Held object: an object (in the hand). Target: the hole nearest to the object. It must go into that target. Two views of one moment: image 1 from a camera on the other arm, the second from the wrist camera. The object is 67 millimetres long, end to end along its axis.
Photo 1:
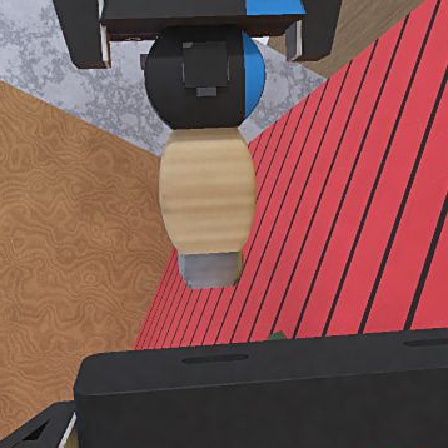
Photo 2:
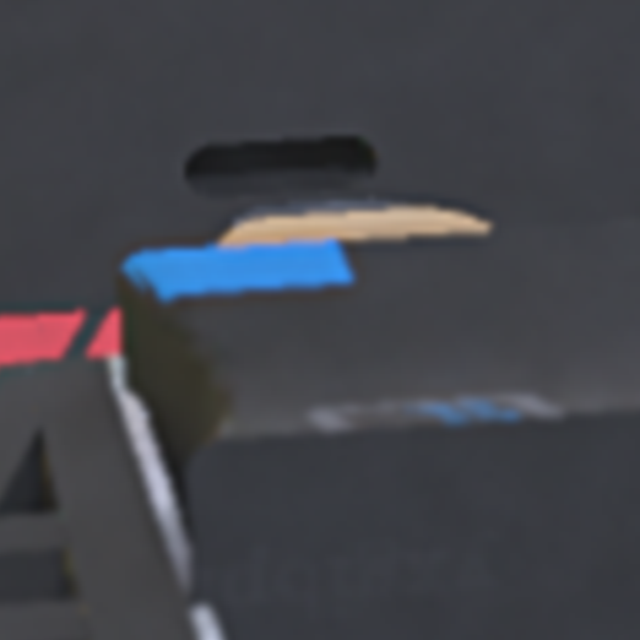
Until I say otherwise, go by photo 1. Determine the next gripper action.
It's lined up and straight, so push it straight in.
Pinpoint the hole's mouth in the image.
[215, 358]
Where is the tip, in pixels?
[212, 286]
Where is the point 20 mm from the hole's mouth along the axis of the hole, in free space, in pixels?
[210, 249]
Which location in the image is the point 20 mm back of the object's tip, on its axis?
[206, 171]
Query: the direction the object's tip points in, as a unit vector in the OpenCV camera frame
[0.04, 0.98, 0.21]
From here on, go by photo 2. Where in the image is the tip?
[317, 218]
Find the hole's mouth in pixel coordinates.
[281, 166]
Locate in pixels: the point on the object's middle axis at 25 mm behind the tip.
[403, 343]
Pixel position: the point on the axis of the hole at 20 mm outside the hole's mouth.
[337, 248]
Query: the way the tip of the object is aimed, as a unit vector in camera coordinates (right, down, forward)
[-0.05, -0.15, 0.99]
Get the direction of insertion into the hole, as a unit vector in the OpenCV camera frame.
[-0.05, -0.15, 0.99]
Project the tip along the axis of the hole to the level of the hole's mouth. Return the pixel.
[281, 166]
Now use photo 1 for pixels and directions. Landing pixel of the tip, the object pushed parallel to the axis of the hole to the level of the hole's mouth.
[215, 358]
